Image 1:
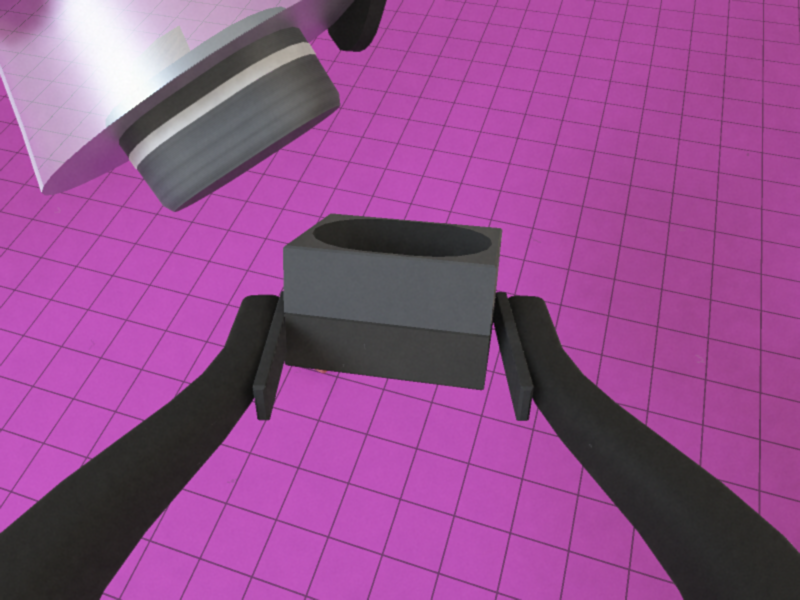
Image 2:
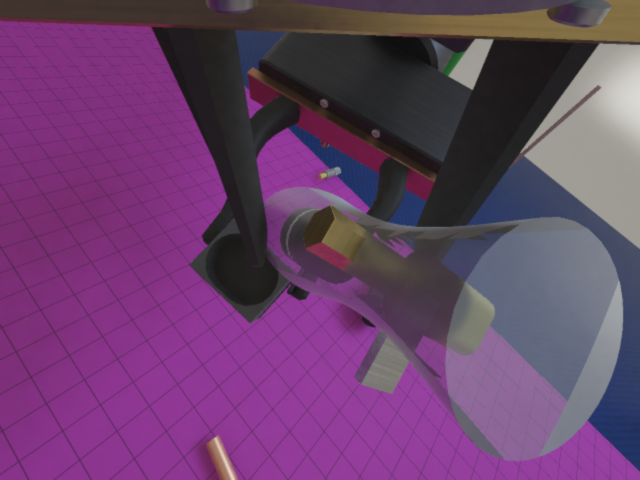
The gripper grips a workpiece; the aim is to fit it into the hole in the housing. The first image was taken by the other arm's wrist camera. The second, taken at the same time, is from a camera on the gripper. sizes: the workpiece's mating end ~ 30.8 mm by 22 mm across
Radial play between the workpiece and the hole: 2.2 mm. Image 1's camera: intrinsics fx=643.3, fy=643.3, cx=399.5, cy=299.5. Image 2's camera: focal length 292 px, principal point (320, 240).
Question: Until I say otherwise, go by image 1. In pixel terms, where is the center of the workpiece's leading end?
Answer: (258, 159)

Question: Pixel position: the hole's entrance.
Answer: (402, 235)

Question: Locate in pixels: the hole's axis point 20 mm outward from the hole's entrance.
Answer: (407, 130)

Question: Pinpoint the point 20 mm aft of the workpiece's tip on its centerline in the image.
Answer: (176, 36)

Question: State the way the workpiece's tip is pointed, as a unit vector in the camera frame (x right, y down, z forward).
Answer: [0.53, 0.82, 0.23]

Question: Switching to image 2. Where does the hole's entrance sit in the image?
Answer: (241, 268)

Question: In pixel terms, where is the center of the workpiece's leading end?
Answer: (314, 240)

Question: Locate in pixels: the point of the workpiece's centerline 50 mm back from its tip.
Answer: (403, 282)

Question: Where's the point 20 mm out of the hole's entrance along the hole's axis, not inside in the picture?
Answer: (228, 265)

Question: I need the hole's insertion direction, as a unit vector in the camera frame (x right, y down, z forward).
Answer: [-0.01, 0.16, 0.99]

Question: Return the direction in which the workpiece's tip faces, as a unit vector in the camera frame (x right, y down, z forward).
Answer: [-0.46, -0.21, 0.86]

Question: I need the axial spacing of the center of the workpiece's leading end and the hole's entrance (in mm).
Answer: 17.1 mm

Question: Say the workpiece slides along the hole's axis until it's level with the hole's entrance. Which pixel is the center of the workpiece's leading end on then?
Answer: (314, 246)

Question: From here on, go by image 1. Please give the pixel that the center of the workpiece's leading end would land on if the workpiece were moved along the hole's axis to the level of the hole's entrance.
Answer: (261, 269)

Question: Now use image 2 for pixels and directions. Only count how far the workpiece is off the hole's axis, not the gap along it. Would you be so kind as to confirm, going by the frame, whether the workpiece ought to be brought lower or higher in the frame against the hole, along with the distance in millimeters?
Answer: Lower, 10.1 mm

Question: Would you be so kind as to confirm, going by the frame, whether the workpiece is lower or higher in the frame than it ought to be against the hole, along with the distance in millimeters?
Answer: Higher, 10.1 mm

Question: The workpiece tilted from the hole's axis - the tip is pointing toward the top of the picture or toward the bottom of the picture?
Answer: Up

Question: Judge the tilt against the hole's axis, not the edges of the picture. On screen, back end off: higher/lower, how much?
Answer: Lower, 20.1°

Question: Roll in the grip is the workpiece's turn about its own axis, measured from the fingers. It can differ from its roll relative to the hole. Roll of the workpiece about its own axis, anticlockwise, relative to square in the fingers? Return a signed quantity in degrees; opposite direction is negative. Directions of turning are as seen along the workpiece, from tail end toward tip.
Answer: -32.0

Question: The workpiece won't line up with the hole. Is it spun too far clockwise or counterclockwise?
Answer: It's spun 13.5° too far counterclockwise.

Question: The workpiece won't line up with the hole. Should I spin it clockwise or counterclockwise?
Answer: Spin it 13.5° clockwise.

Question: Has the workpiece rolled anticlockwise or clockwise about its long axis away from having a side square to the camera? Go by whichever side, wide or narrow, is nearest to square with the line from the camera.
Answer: Clockwise

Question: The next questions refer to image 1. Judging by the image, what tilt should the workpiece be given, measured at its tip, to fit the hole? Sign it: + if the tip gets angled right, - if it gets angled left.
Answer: -33.9°

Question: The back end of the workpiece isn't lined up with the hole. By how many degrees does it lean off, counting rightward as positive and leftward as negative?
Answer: -33.9°
